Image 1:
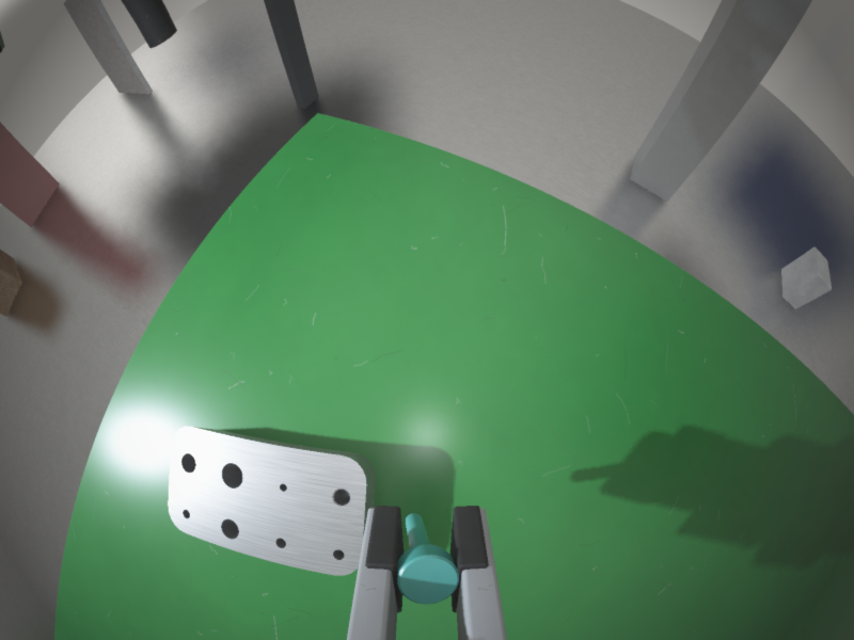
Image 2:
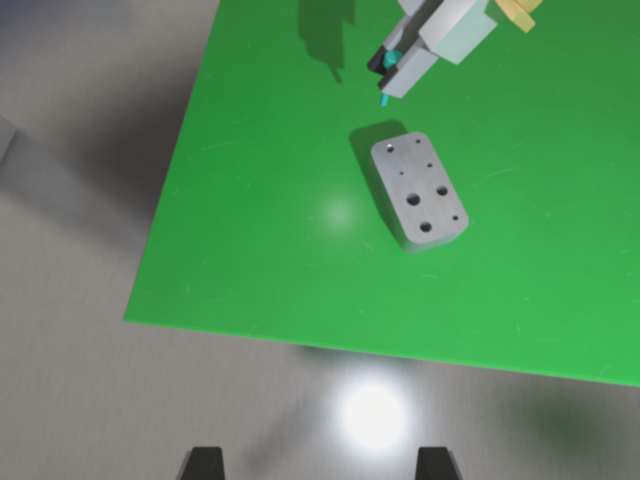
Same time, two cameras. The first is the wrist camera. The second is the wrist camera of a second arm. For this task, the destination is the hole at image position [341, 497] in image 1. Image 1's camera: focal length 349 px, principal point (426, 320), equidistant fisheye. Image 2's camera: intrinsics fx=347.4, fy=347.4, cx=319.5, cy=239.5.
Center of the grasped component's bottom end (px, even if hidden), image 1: (413, 520)
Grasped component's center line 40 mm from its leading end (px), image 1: (428, 578)
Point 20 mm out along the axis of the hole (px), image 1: (327, 507)
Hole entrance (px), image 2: (390, 148)
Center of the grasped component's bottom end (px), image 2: (382, 104)
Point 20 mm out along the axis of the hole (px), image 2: (394, 133)
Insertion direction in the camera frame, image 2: [0.02, 0.34, 0.94]
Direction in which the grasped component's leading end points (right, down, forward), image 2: [-0.04, 0.46, 0.89]
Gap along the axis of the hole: 21.2 mm
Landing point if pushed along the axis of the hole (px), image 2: (379, 121)
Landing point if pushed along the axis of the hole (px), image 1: (415, 507)
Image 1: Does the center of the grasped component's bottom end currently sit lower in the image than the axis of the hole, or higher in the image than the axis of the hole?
Lower
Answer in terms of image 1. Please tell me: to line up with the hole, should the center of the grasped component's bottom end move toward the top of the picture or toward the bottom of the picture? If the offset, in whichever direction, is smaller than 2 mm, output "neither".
Up
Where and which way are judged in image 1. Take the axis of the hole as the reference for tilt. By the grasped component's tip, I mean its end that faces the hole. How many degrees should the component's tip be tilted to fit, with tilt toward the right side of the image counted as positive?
6°
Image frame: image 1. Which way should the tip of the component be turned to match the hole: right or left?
Right
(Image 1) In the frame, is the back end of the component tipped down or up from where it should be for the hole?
down
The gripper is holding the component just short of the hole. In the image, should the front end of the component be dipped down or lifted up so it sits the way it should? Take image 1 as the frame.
down
